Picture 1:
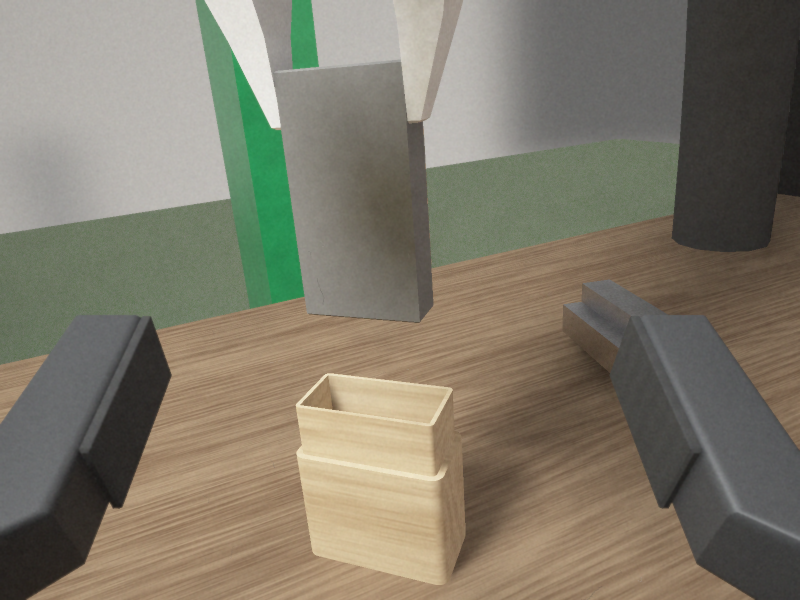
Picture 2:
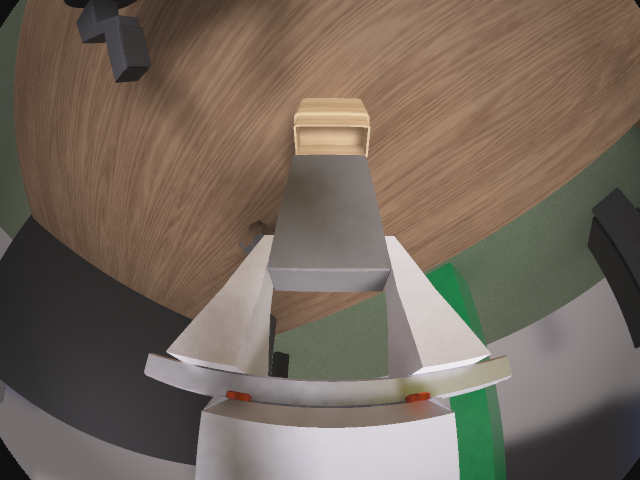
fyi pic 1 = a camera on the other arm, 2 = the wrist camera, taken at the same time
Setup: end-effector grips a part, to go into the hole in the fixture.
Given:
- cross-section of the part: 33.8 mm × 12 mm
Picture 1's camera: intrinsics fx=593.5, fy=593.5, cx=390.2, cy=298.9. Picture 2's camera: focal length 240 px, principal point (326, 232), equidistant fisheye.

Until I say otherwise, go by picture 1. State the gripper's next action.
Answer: It's lined up and straight, so slide it straight in.
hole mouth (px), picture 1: (374, 397)
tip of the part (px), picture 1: (370, 311)
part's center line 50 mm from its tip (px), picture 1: (351, 127)
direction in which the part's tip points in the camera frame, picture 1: [0.08, 0.93, 0.36]
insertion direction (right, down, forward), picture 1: [0.08, 0.93, 0.36]
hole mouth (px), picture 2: (331, 141)
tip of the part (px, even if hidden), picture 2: (329, 165)
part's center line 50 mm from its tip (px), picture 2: (329, 243)
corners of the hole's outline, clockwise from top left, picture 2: (295, 126), (368, 127), (365, 156), (297, 155)
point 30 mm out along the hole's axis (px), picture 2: (332, 167)
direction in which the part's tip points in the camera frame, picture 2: [0.01, -0.72, 0.69]
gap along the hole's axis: 28 mm
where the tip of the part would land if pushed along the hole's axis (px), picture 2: (329, 141)
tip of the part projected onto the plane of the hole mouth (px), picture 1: (378, 397)
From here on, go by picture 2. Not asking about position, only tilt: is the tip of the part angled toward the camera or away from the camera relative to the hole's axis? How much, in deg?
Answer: 0.0°
